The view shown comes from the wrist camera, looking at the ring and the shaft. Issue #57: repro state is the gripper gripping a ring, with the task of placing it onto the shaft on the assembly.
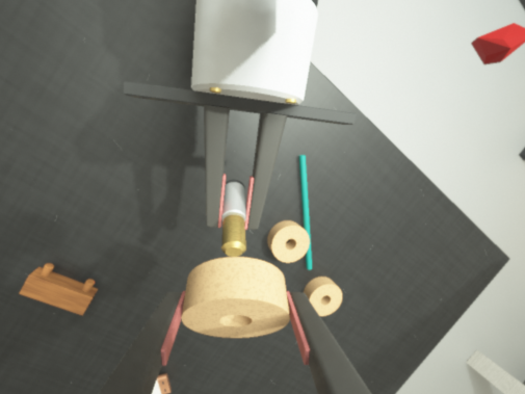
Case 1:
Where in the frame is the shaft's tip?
[233, 252]

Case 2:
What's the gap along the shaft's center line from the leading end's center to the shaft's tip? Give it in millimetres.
17 mm

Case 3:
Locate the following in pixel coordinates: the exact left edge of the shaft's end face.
[225, 252]

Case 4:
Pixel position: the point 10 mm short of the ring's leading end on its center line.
[235, 304]

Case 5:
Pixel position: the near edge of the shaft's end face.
[233, 247]

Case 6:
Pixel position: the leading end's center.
[236, 282]

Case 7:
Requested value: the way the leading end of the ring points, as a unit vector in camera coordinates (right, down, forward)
[0.00, -0.69, 0.72]

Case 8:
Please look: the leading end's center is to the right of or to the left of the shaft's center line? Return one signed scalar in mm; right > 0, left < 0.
1

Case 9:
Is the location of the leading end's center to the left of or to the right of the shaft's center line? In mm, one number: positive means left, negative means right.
-1

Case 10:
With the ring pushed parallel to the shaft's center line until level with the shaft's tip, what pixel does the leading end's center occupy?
[235, 250]

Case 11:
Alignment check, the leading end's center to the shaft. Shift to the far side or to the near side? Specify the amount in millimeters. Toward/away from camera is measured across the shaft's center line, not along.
1 mm to the far side

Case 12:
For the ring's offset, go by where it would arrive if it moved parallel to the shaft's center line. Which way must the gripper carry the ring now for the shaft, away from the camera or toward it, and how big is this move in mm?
Away from the camera, 1 mm.

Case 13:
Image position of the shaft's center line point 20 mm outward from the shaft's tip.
[233, 289]
